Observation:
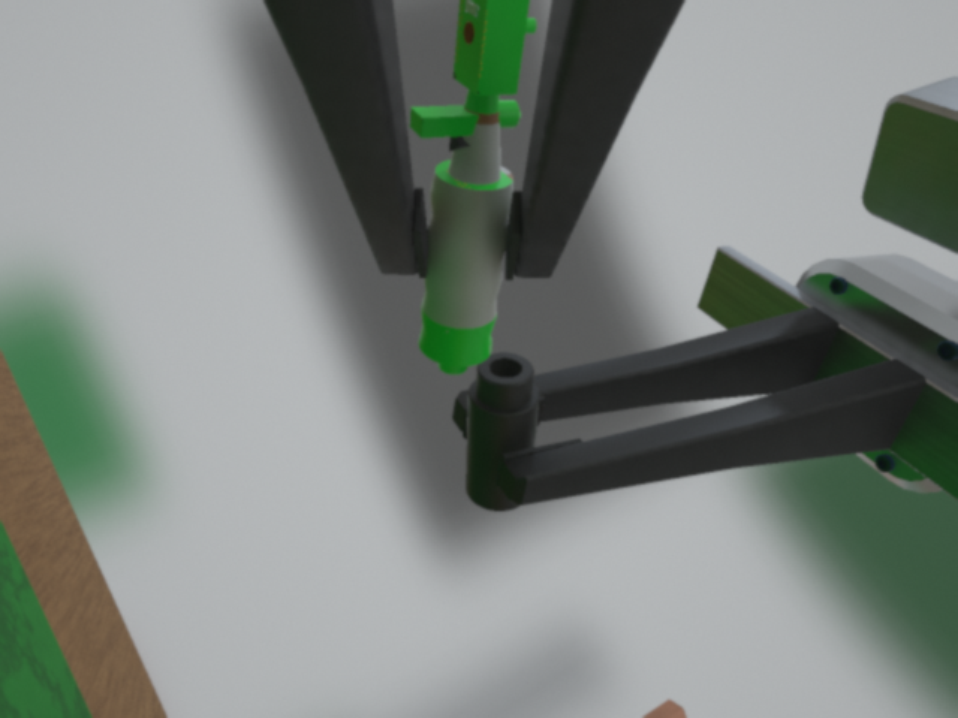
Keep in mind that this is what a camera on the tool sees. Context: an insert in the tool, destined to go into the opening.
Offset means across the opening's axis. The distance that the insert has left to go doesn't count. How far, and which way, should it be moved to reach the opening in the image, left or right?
9.9 mm right
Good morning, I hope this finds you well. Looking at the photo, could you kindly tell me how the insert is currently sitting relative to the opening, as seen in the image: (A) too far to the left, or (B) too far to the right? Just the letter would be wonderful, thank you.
A
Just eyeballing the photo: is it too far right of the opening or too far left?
It's too far left.
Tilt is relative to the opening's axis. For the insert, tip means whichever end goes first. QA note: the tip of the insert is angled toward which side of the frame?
Left
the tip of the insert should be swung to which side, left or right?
right
